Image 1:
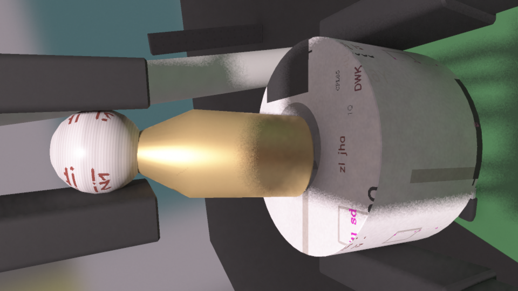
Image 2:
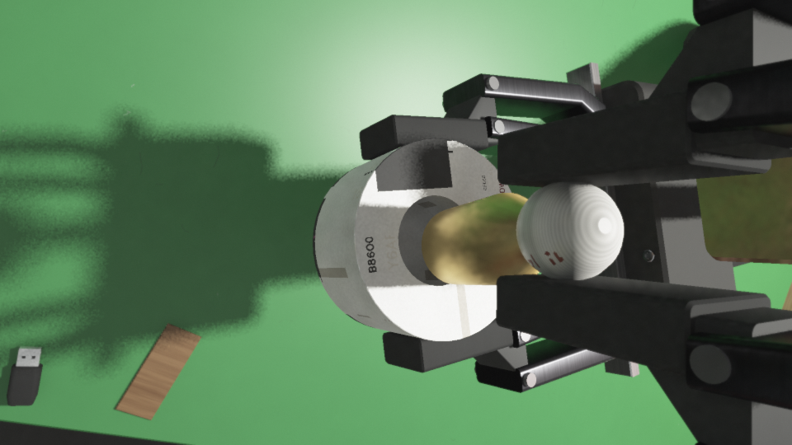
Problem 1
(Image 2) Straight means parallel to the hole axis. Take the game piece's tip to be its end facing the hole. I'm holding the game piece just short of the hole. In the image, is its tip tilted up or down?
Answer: Down

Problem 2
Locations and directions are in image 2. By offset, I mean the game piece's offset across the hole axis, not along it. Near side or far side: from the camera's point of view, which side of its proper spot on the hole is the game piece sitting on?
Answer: Far side

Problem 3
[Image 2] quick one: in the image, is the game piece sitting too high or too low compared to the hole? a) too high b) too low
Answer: b

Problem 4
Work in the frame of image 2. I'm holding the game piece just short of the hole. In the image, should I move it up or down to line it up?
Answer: up

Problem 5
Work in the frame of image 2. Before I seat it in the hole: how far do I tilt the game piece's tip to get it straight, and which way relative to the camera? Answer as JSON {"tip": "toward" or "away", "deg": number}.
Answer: {"tip": "toward", "deg": 9}
